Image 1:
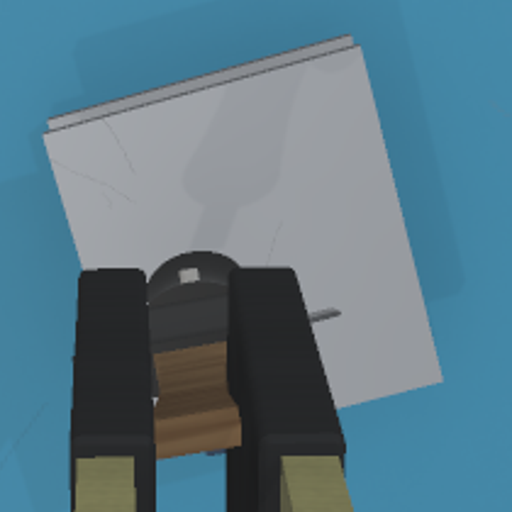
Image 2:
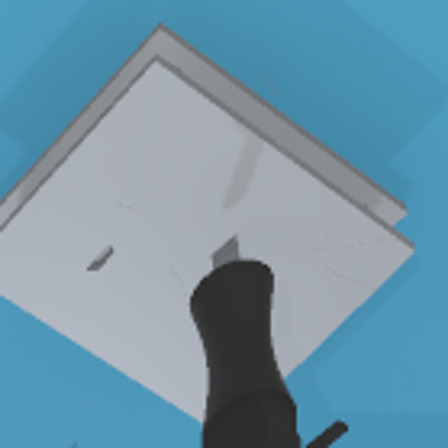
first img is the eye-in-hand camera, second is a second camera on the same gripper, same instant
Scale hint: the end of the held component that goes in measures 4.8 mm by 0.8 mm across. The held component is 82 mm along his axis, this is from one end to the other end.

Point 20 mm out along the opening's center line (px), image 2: (86, 348)
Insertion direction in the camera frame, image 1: [0.03, -0.27, 0.96]
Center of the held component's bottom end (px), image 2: (225, 245)

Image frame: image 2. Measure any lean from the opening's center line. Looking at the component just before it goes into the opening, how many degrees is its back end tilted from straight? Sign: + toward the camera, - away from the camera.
-4°

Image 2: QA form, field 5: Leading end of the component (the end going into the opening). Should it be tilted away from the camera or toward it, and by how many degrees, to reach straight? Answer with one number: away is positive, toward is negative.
4°

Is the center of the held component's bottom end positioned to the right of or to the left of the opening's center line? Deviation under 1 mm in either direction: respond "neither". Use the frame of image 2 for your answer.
Right
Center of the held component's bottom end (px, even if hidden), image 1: (196, 275)
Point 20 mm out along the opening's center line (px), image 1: (336, 364)
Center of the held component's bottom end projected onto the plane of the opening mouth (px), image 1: (196, 269)
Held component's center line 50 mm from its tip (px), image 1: (195, 354)
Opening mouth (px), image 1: (320, 315)

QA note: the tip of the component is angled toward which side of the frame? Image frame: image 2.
Left

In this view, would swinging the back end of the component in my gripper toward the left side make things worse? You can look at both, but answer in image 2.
No

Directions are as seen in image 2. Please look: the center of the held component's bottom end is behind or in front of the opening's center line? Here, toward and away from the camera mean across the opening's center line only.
In front
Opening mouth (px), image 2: (101, 258)

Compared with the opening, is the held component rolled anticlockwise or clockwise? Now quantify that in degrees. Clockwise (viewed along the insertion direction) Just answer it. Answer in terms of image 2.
Clockwise, 5 degrees
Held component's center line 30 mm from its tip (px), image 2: (245, 403)
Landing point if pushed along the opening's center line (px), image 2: (226, 232)
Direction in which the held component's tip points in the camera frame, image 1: [0.06, -0.16, 0.99]
